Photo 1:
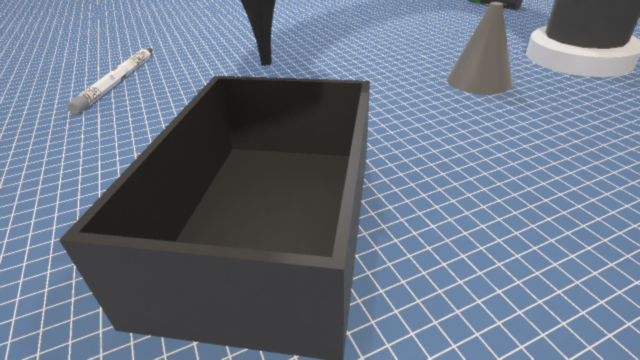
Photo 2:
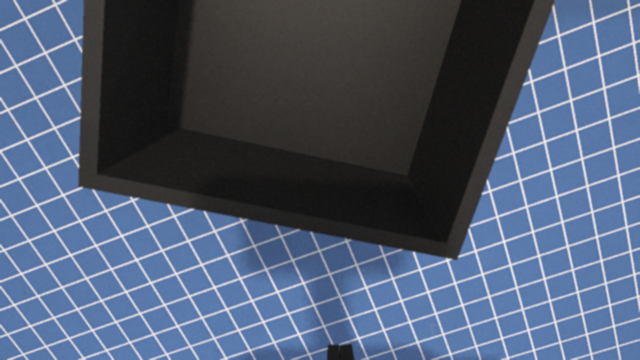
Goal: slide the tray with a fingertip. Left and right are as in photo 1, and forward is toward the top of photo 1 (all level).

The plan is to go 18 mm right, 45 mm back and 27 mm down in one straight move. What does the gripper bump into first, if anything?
The tray
